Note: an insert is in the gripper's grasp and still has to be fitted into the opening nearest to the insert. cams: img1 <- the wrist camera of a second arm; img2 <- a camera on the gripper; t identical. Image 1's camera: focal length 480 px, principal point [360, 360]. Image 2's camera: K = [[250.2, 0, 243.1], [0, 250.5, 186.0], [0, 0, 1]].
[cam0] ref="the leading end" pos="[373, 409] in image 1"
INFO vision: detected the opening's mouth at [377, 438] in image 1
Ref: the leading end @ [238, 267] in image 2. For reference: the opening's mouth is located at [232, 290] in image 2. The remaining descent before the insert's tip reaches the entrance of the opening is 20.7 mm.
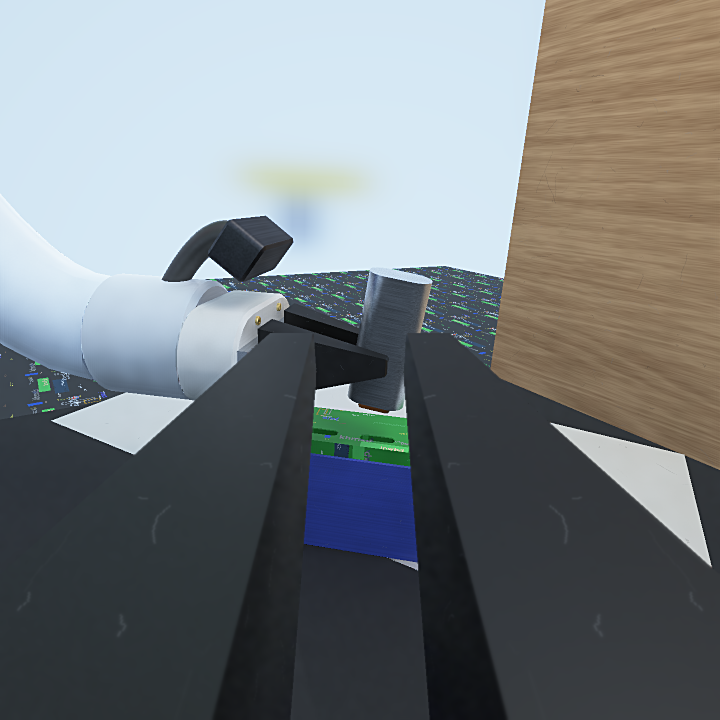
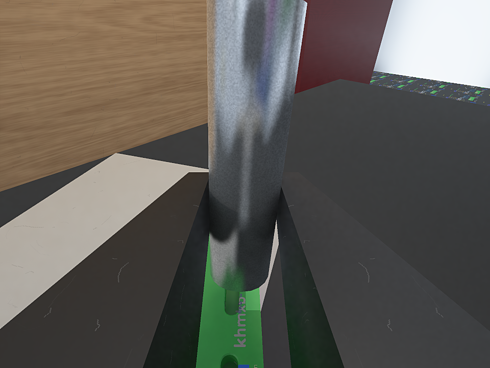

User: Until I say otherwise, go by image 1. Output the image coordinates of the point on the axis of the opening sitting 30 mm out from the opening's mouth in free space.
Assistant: [380, 393]
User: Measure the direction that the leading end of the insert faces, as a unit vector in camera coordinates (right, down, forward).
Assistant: [-0.17, 0.90, 0.40]
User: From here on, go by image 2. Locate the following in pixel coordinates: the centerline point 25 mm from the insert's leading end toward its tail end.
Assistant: [242, 212]
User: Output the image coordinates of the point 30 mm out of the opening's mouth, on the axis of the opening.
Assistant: [230, 244]
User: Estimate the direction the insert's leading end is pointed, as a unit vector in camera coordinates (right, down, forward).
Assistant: [-0.05, 0.88, 0.47]
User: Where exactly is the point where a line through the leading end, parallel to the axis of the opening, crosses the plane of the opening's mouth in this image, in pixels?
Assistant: [239, 297]
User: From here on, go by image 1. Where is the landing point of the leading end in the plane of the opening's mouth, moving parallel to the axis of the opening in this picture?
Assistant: [371, 440]
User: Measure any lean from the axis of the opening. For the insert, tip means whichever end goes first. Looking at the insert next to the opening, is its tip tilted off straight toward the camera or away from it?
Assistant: Its tip is tilted off away from the camera.
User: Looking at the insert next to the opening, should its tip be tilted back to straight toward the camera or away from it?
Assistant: Its tip should be tilted back toward the camera.
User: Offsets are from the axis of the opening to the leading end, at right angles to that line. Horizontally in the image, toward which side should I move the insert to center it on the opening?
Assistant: The right.
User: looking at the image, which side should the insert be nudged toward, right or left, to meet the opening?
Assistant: right
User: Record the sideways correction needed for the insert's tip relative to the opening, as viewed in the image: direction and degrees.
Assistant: Right, 7°
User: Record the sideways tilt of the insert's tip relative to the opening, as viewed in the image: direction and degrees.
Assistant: Left, 7°
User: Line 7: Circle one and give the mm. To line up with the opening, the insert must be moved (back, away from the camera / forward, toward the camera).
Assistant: Back, away from the camera, 2.8 mm
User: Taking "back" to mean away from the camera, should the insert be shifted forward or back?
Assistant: back
